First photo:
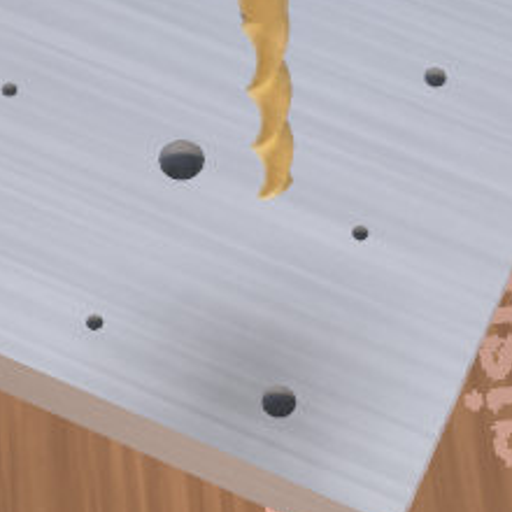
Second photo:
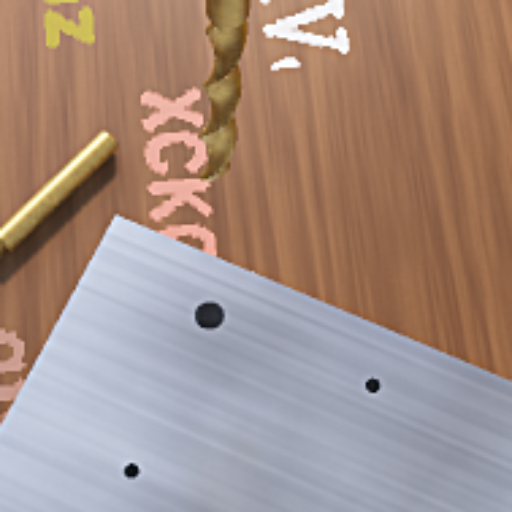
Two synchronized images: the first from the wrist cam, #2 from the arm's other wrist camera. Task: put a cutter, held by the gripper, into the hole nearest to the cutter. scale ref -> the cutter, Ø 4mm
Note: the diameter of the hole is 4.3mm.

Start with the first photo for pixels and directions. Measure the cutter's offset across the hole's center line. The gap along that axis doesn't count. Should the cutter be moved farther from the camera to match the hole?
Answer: No
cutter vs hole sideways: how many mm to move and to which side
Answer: 1.5 mm, right
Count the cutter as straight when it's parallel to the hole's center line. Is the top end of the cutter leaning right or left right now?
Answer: Left
